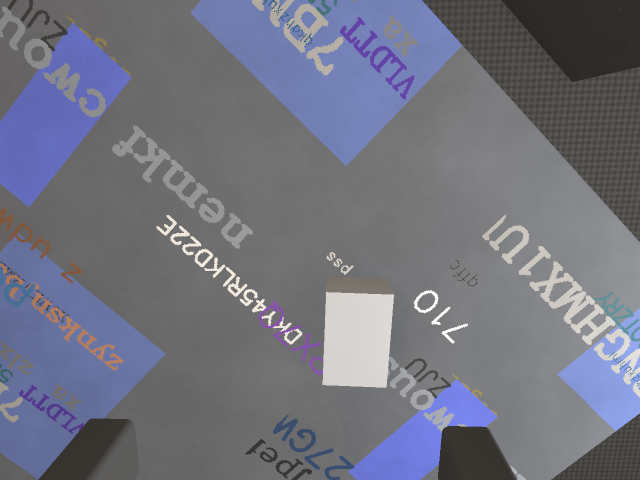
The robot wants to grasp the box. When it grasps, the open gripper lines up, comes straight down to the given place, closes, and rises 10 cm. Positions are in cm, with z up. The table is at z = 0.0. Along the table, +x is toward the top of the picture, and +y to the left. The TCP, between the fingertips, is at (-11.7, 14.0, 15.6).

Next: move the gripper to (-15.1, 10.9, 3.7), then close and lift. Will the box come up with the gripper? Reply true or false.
false
